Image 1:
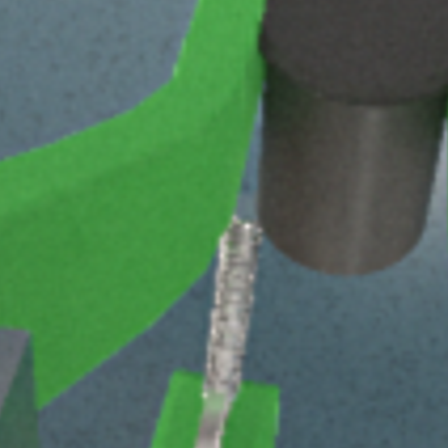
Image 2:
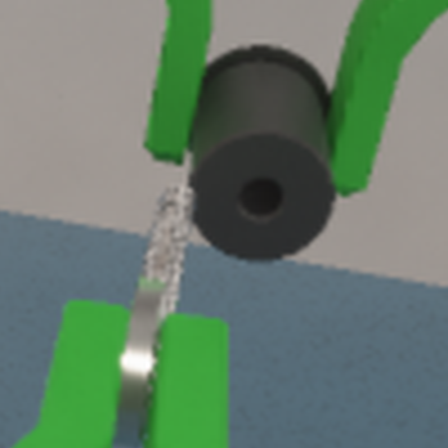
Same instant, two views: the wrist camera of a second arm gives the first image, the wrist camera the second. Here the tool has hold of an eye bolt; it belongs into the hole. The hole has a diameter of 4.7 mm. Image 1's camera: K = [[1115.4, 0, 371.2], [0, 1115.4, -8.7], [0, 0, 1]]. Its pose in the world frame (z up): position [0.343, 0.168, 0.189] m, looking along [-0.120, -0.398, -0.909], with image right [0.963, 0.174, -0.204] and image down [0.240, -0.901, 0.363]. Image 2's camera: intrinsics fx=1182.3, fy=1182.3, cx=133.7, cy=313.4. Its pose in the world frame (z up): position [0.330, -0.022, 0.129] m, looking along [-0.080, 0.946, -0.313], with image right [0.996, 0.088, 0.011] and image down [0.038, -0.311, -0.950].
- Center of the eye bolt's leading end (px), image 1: (246, 208)
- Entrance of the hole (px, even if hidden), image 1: (341, 209)
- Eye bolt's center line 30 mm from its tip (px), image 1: (220, 392)
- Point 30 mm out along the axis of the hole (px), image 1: (317, 392)
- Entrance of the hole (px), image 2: (261, 199)
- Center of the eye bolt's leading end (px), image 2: (177, 198)
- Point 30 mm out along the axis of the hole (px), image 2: (267, 348)
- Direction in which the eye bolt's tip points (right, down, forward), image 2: [0.12, -0.49, 0.86]
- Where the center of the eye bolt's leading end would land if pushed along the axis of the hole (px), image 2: (178, 189)
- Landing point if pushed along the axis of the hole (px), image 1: (247, 192)

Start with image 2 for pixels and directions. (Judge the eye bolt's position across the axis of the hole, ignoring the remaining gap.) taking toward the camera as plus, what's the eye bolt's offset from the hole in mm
+1.0 mm

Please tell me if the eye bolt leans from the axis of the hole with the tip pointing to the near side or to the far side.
Far side

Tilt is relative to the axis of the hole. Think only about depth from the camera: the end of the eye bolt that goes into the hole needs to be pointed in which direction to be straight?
Toward the camera

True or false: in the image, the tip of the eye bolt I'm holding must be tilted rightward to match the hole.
False

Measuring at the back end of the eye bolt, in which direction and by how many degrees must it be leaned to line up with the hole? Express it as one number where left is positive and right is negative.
-3°
